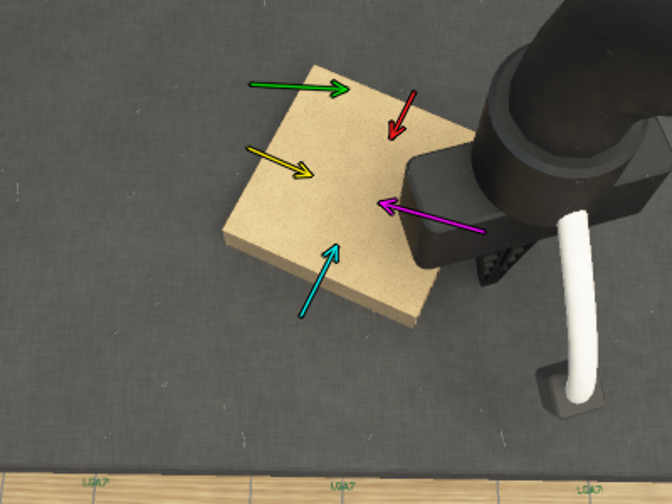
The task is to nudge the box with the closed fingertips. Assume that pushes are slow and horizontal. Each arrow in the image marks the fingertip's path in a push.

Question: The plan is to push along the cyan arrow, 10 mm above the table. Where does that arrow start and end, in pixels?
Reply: From [301, 316] to [336, 246]

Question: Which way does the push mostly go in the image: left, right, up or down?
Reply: up

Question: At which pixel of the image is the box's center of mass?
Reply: [361, 192]

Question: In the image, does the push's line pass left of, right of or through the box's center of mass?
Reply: Through it

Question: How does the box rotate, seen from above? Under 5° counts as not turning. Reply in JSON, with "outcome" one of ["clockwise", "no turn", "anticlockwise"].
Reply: {"outcome": "no turn"}
